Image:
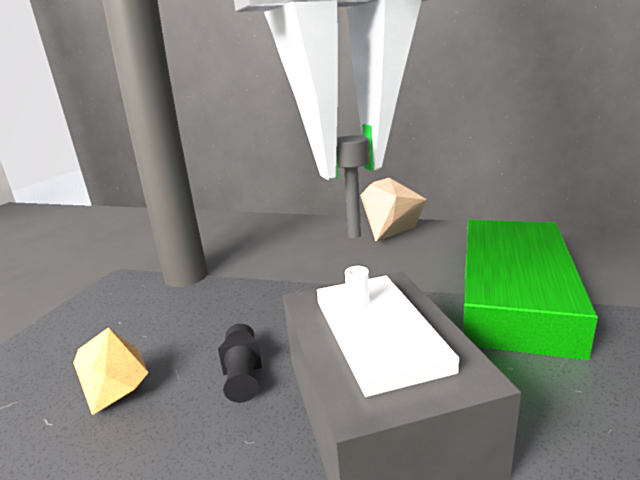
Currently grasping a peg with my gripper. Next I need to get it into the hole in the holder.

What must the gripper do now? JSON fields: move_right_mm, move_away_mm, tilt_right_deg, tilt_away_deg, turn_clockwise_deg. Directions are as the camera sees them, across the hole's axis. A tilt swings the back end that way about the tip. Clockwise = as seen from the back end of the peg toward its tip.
{"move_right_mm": 0.0, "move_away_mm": 0.0, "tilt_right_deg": 0, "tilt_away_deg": 0, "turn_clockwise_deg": 0}
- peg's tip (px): (354, 235)
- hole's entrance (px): (356, 271)
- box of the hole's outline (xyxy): [348, 268, 364, 275]
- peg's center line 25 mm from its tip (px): (352, 191)
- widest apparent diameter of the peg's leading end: 13 px
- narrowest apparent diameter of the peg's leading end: 5 px
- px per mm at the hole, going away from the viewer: 0.8
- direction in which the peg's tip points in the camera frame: [0.08, 0.92, 0.39]

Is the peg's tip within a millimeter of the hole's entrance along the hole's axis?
no
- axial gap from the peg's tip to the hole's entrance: 22.2 mm
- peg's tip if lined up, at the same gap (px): (354, 235)
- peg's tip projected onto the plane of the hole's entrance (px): (356, 271)
